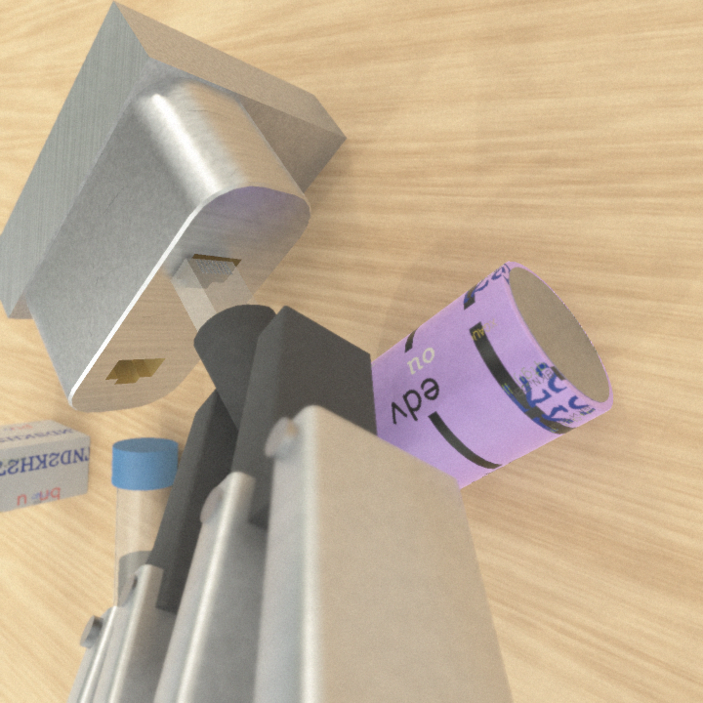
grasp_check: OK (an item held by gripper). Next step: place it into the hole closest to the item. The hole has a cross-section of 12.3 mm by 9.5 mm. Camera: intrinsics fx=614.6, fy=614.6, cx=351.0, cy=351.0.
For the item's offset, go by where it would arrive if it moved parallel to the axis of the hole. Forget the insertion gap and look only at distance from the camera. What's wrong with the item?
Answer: Too close to the camera.
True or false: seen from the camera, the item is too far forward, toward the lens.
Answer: True
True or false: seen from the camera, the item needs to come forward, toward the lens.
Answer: False
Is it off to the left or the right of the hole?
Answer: left
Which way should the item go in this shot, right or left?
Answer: It should go right.
